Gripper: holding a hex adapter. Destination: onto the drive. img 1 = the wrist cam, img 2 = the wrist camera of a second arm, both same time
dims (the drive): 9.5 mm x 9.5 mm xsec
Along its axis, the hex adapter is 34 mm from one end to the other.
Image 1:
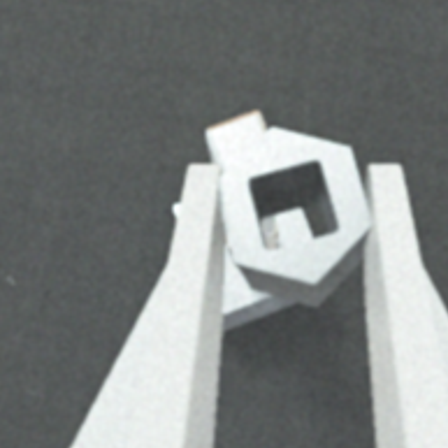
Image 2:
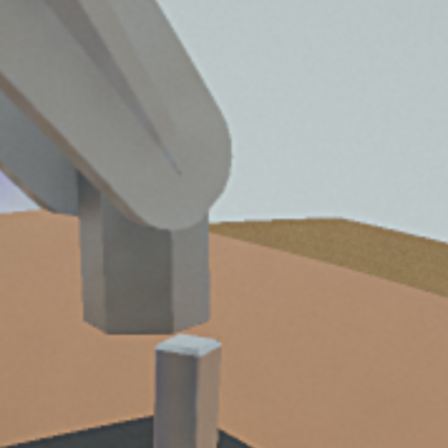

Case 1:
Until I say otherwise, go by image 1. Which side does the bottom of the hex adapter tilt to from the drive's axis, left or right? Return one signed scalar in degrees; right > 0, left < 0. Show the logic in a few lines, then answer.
Bottom at [298, 242]
30 mm back along its center line: [293, 209]
If it were straight, that would be at [304, 206]
The difference has a component of 11.3 px left
At about 7.75 px/mm, that's 11.3 / 7.75 = 1.5 mm
Its top leans asin(1.5 / 30) = 3° that way, so its bottom points right
Final answer: 3
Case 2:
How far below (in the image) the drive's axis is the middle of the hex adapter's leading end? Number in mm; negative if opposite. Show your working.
Bottom at [298, 242], drive at [241, 144]
Gap along the axis ≈ 8.3 mm
Pushed straight on, it lands at [297, 250]
Its miss has a component of 105.7 px down in the image
Scale that way ≈ 6.06 px/mm
Offset = 105.7 / 6.06 = 17.4 mm
Final answer: 17.4
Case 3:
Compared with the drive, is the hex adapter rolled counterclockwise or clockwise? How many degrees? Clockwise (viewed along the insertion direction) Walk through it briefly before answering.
Across its bottom, its midline runs from [242, 257] to [354, 227]
Matched to the drive, that would run from [244, 263] to [352, 221]
So it's rolled about 6° clockwise
Final answer: Clockwise, 6°
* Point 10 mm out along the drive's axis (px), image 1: [240, 129]
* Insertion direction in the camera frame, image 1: [-0.02, 0.24, 0.97]
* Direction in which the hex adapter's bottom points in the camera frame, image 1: [0.02, 0.23, 0.97]
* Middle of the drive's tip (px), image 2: [188, 341]
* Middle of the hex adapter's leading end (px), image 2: [146, 321]
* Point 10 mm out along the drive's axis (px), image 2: [190, 288]
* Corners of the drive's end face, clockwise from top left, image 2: [159, 342], [180, 333], [217, 339], [198, 349]
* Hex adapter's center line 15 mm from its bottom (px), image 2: [143, 230]
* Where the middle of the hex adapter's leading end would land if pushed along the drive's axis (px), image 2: [145, 370]
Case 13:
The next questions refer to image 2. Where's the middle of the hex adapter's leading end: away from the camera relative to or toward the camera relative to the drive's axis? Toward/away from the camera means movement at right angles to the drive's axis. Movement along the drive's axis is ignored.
Toward
